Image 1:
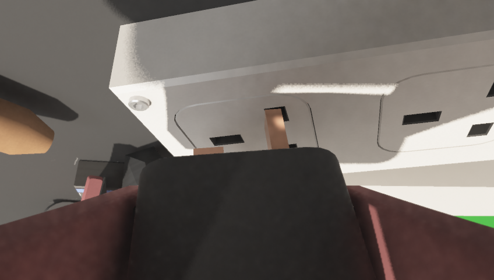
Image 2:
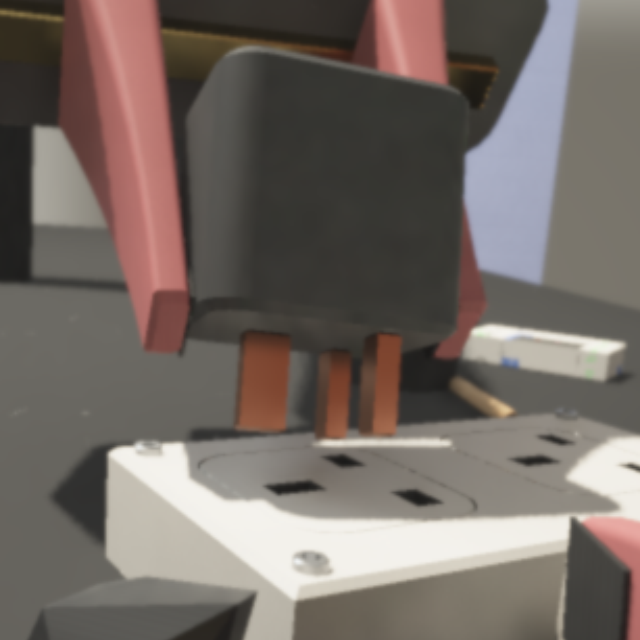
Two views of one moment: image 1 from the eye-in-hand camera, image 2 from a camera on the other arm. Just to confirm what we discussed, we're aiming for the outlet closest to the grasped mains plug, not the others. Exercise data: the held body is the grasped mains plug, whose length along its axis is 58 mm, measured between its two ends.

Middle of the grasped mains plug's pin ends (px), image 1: [236, 149]
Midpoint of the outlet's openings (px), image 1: [251, 137]
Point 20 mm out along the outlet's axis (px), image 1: [252, 202]
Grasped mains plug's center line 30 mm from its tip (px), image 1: [245, 247]
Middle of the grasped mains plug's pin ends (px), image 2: [300, 434]
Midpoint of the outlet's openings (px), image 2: [332, 483]
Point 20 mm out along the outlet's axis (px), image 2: [342, 367]
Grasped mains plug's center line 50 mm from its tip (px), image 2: [318, 152]
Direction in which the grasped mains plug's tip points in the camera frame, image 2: [-0.07, 0.99, -0.08]
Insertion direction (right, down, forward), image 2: [-0.07, 0.97, 0.23]
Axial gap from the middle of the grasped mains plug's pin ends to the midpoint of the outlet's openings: 0.0069 m
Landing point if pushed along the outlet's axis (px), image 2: [297, 472]
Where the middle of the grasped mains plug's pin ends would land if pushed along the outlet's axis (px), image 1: [236, 127]

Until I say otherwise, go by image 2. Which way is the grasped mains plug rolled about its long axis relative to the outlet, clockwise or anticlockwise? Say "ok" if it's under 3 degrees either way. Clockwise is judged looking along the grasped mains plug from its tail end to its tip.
Clockwise

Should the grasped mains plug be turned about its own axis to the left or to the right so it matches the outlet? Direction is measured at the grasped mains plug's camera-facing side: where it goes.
Right

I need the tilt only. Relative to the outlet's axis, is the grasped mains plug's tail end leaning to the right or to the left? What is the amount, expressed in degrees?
Left, 1 degree

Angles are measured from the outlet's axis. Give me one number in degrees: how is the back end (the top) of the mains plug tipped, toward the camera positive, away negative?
-18°

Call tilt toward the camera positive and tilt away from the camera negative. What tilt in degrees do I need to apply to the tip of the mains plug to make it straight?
-18°

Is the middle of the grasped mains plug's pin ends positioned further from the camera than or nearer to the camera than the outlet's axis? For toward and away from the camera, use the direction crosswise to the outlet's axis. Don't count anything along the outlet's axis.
Further

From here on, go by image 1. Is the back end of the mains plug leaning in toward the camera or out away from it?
toward

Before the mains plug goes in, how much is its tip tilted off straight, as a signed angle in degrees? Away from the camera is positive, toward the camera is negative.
+17°
